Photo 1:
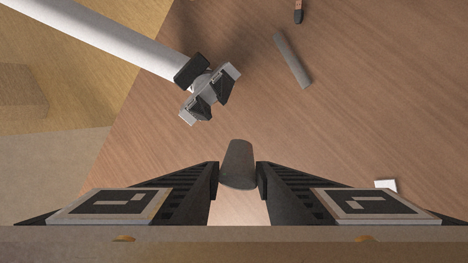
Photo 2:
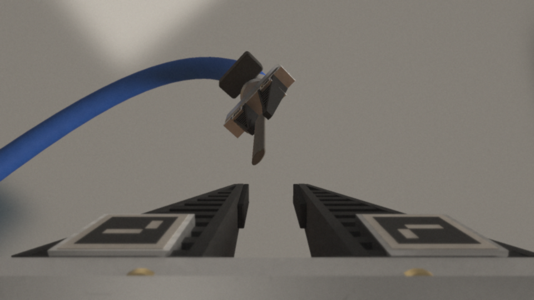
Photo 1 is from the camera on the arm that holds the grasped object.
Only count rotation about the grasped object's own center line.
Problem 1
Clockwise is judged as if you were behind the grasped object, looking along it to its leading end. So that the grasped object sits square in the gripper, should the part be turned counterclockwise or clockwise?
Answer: counterclockwise
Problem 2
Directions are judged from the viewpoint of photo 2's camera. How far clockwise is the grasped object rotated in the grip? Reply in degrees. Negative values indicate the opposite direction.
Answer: -11
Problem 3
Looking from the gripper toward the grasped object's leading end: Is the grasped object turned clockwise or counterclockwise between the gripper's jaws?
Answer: clockwise
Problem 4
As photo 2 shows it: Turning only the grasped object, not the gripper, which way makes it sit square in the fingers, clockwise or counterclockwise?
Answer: clockwise
